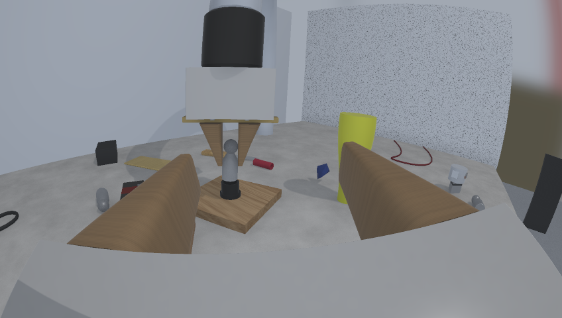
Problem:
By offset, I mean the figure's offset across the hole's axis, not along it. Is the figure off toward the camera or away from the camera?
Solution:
toward the camera
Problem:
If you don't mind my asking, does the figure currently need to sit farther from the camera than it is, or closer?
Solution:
farther
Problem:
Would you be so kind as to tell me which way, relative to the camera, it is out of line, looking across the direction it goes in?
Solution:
Toward the camera
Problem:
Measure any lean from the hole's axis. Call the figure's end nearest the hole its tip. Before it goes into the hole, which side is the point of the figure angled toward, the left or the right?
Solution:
It's angled toward the left.
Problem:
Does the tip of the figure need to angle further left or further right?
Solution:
Further right
